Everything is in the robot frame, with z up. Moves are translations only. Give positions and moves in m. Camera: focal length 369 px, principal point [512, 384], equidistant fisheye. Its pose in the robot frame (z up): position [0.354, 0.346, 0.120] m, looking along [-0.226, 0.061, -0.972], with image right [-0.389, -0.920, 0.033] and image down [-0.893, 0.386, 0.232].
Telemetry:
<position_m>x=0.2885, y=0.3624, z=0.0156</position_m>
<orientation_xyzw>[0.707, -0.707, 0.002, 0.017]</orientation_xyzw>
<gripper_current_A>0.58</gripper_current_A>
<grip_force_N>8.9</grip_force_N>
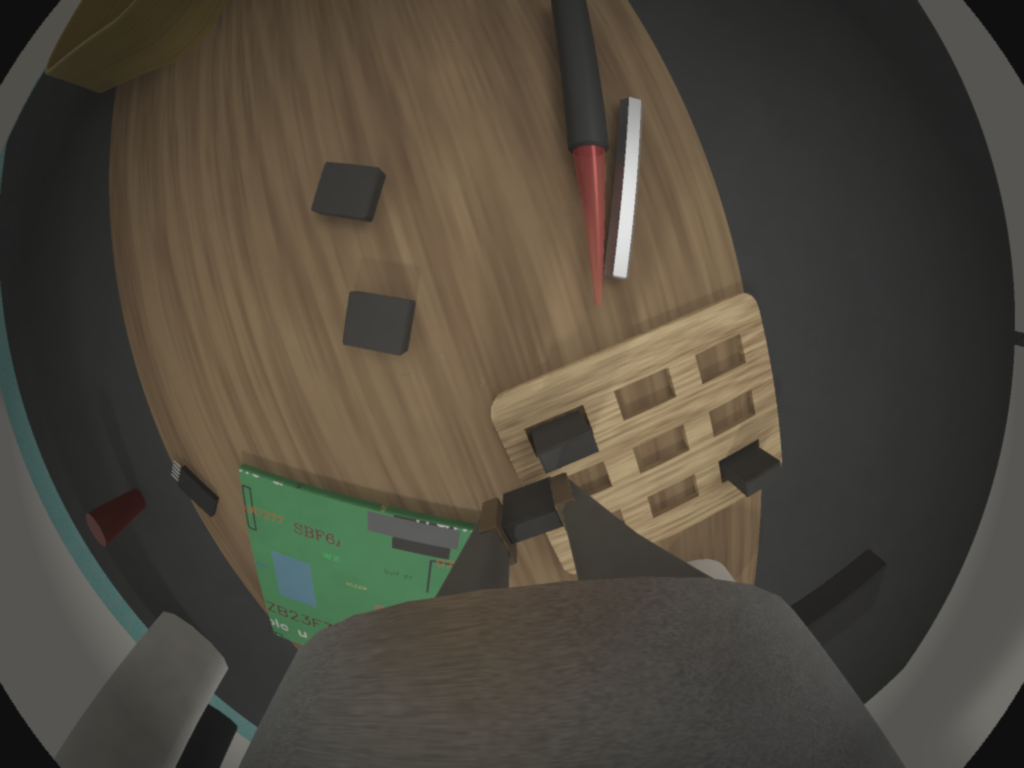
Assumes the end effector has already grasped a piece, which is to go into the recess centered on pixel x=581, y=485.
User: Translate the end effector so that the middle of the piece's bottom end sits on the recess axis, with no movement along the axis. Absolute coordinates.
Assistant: x=0.2811, y=0.3449, z=0.0156
